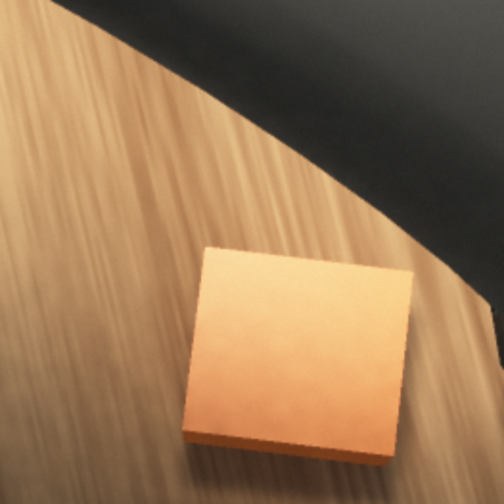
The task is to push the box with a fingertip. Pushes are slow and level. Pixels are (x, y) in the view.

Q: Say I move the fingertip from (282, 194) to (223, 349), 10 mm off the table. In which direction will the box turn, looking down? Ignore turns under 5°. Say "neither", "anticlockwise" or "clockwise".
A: anticlockwise

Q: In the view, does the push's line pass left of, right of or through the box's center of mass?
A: Left of it

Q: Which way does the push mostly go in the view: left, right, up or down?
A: down
